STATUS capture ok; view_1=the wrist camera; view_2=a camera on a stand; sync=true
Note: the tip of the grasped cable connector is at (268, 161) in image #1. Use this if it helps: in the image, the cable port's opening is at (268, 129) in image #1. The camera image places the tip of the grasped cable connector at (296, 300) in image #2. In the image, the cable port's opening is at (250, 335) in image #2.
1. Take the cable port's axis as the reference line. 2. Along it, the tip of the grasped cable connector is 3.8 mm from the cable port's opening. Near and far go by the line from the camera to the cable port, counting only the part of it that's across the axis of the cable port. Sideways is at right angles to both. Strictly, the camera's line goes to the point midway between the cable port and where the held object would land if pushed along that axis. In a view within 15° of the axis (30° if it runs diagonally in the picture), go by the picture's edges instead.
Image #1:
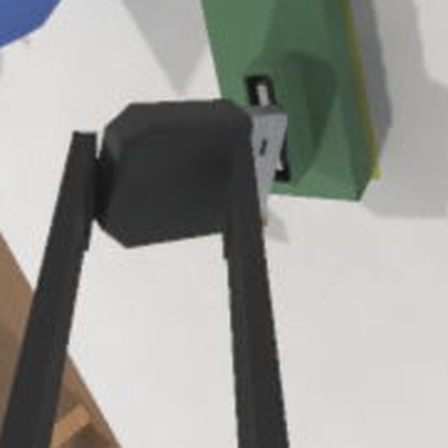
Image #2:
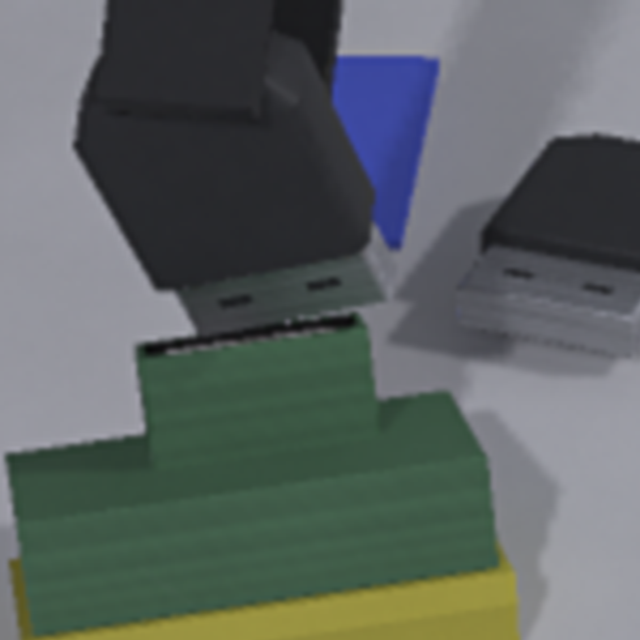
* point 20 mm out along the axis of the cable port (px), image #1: (235, 167)
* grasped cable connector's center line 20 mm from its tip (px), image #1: (200, 168)
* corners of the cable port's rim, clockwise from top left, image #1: (244, 75), (271, 75), (292, 182), (265, 180)
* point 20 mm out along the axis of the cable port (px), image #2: (231, 188)
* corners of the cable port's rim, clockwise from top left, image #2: (141, 343), (352, 313), (359, 326), (146, 357)
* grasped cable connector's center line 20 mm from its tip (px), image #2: (242, 199)
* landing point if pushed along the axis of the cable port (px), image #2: (299, 328)
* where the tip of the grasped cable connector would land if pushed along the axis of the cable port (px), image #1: (273, 154)
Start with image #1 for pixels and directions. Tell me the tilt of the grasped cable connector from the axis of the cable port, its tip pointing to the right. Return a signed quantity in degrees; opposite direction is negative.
+33.4
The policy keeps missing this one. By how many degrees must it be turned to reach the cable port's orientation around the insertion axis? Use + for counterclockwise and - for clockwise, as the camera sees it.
19.4°
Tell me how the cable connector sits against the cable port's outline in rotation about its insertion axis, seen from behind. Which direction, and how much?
Clockwise, 19.4 degrees
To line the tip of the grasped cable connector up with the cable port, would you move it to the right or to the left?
left
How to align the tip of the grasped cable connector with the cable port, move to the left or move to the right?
left
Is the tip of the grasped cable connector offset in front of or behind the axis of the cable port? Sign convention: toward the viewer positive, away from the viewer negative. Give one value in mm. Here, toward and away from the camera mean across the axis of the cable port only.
-5
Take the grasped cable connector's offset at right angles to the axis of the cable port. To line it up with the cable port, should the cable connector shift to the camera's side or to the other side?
the camera's side
